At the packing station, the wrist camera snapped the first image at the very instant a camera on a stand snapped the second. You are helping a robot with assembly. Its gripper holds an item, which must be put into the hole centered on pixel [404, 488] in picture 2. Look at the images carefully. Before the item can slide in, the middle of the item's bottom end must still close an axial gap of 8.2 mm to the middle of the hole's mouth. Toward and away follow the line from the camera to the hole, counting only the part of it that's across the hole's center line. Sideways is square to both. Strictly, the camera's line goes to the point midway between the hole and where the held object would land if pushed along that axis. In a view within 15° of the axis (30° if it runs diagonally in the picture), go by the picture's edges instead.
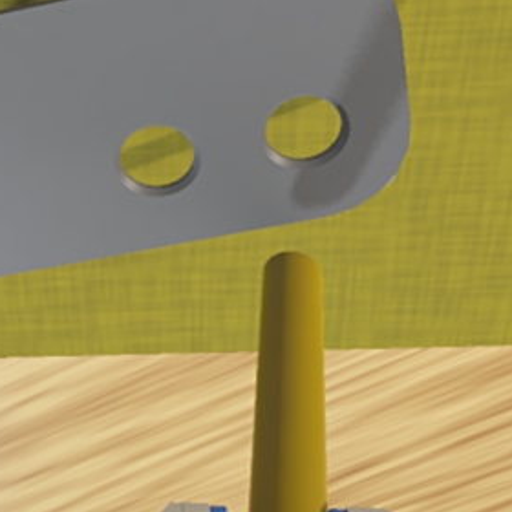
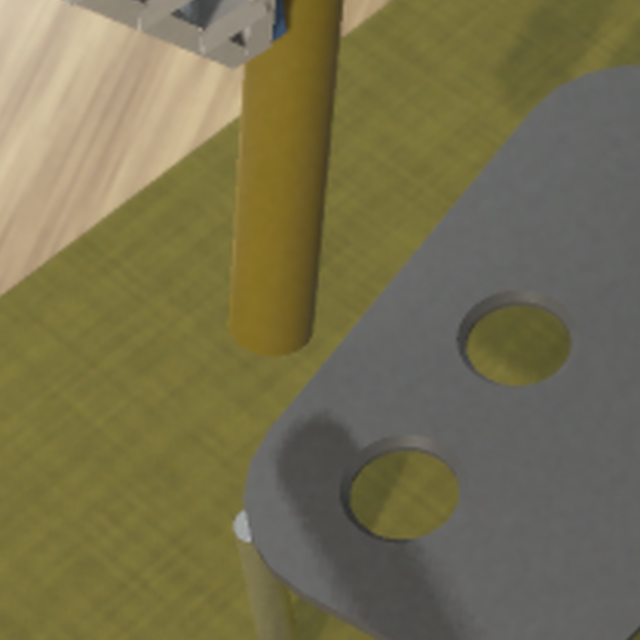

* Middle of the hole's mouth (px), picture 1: (305, 132)
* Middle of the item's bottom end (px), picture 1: (292, 274)
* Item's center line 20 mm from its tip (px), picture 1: (290, 358)
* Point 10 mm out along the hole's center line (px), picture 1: (317, 164)
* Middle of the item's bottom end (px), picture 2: (271, 325)
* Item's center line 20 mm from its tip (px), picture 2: (280, 202)
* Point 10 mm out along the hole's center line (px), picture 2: (398, 439)
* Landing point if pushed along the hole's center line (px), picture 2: (278, 366)
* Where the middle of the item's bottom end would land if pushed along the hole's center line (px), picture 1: (283, 244)

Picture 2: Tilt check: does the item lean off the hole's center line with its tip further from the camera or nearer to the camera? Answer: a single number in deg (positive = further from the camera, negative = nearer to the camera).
-6

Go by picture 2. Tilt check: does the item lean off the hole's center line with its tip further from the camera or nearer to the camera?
Nearer

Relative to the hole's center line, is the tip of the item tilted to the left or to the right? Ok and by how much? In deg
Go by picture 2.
Left, 9°

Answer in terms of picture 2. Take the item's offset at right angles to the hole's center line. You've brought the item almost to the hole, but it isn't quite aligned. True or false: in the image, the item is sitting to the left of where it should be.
True

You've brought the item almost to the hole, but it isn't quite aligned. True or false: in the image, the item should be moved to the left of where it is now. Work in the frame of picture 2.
False

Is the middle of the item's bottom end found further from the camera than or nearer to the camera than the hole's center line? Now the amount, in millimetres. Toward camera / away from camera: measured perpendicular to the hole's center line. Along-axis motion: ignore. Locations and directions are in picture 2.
Further, 20.2 mm

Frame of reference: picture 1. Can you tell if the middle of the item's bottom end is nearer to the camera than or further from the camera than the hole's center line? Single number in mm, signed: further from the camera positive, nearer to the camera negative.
21.9

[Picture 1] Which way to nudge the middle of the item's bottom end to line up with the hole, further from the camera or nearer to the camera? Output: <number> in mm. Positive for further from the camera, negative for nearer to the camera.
-21.9
